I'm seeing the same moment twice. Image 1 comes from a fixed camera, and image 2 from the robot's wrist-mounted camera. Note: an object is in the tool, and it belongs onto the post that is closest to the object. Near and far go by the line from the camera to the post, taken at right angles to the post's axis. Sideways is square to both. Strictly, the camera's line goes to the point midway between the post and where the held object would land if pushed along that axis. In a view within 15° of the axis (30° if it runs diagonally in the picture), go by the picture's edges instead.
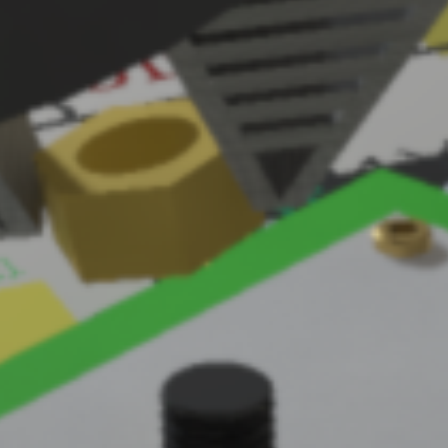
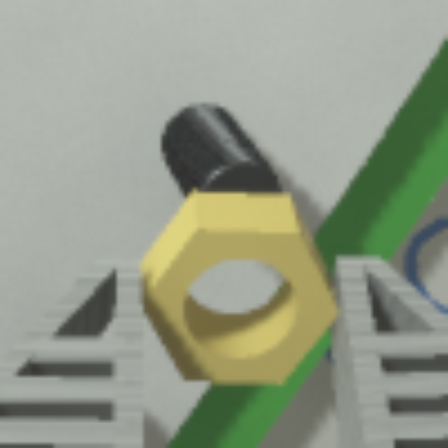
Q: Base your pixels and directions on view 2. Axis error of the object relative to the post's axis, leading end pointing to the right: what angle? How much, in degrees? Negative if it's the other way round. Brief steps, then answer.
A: Leading end at (234, 266)
10 mm back along its center line: (241, 317)
If it were straight, that would be at (261, 313)
The difference has a component of 19.0 px to the left
At about 11.03 px/mm, that's 19.0 / 11.03 = 1.7 mm
Its back end leans asin(1.7 / 10) = 10° that way, so its leading end points to the right
Answer: 10
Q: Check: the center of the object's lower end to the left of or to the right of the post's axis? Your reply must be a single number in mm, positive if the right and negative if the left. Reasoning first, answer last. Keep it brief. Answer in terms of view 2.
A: Leading end at (234, 266), post at (241, 204)
Gap along the axis ≈ 14.3 mm
Pushed straight on, it lands at (201, 209)
Its miss has a component of 36.8 px to the left
Scale that way ≈ 9.38 px/mm
Offset = 36.8 / 9.38 = 3.9 mm
Answer: -3.9
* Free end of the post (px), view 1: (217, 386)
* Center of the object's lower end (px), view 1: (160, 235)
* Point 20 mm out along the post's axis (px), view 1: (210, 174)
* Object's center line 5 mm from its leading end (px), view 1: (146, 182)
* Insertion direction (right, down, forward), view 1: [0.06, 0.89, 0.45]
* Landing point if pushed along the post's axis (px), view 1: (165, 385)
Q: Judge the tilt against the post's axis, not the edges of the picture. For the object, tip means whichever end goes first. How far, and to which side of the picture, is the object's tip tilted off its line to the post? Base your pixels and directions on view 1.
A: 11° to the right
